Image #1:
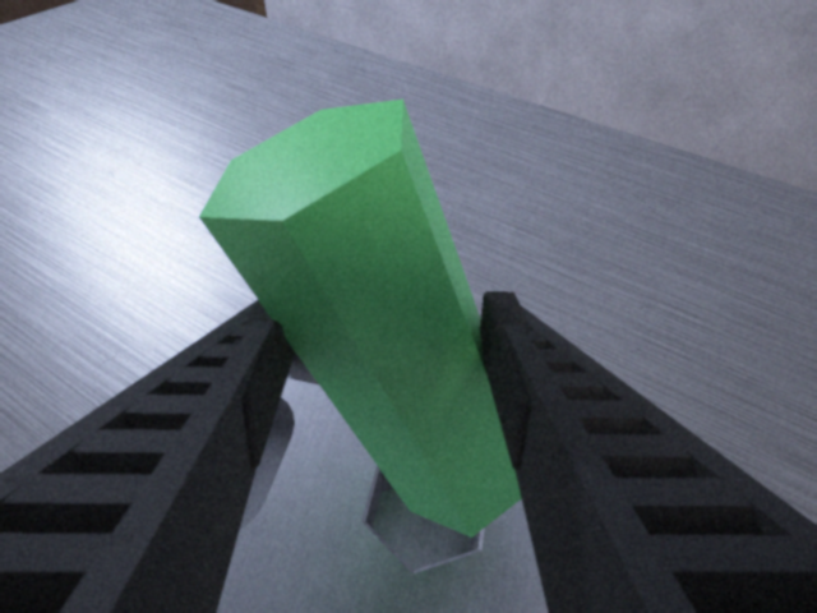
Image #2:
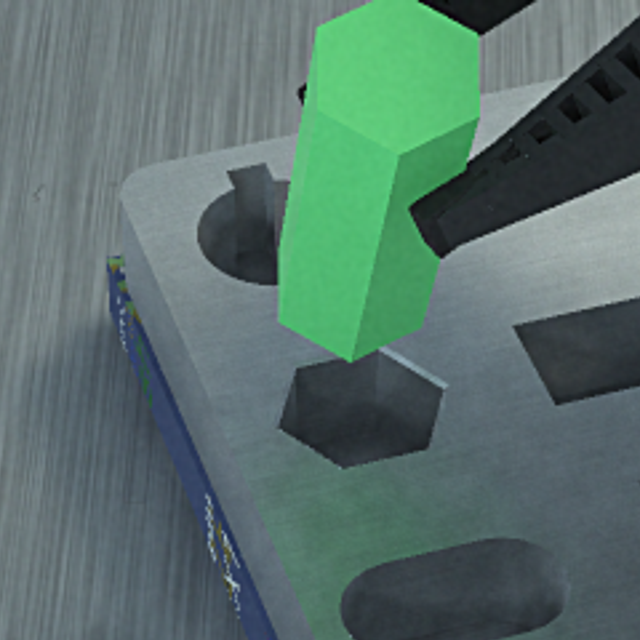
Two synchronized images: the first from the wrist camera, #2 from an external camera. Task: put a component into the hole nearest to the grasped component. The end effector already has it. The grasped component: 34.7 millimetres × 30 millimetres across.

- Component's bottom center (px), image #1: (466, 469)
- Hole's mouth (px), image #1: (427, 501)
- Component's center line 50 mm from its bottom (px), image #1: (398, 337)
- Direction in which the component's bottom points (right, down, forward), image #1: [0.33, 0.70, 0.63]
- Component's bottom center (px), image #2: (350, 287)
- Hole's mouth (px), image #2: (361, 404)
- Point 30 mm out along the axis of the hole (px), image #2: (362, 300)
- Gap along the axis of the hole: 26 mm
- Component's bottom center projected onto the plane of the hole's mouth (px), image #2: (349, 379)
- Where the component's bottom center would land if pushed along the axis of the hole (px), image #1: (455, 508)
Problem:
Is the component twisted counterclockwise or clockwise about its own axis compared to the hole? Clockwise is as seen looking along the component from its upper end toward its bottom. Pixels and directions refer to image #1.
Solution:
Counterclockwise
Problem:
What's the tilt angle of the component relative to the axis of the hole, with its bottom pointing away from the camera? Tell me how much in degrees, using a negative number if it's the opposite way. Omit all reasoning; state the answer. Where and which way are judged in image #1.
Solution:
-1
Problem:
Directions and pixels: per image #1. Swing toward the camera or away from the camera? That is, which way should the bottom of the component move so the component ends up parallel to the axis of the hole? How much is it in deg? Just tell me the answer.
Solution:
Away, 1°
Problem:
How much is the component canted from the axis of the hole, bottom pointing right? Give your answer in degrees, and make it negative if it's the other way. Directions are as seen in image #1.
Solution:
23
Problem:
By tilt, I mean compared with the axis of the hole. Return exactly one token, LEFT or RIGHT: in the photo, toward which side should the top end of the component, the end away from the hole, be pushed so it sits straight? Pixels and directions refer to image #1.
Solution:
RIGHT
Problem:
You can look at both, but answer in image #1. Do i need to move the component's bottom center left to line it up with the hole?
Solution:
Yes
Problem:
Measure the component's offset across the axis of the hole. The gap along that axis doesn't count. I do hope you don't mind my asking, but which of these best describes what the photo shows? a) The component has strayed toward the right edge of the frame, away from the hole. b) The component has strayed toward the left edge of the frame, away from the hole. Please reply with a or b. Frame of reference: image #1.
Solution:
a
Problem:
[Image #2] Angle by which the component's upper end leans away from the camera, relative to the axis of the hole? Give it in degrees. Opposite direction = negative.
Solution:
-22
